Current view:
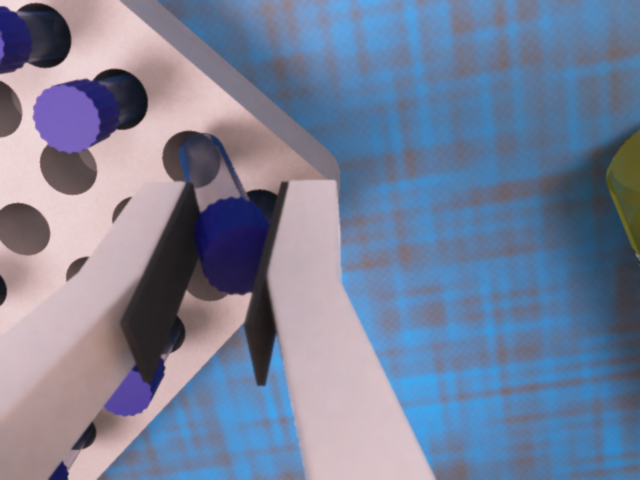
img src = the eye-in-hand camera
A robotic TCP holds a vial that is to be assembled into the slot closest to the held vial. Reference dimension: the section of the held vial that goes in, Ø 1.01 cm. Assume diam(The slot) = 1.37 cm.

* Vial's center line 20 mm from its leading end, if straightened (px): [178, 176]
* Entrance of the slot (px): [191, 159]
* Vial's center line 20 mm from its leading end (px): [215, 188]
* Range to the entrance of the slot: 14.9 cm
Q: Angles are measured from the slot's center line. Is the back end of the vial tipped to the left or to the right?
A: right
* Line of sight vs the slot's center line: 19°
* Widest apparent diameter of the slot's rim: 60 px
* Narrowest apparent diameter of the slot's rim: 55 px
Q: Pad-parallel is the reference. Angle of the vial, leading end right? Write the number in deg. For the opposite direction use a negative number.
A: -23
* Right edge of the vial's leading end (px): [222, 151]
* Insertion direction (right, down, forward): [0.05, -0.34, 0.94]
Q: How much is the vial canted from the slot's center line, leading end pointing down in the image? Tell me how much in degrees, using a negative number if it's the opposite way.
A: -8
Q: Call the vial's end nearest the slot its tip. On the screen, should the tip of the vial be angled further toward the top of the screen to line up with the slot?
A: No
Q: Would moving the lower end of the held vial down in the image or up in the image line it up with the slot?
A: Down
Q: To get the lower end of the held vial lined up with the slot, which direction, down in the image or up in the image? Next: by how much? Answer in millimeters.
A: 2.8 mm down
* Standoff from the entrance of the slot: 5.9 mm
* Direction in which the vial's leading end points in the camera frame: [-0.29, -0.46, 0.84]
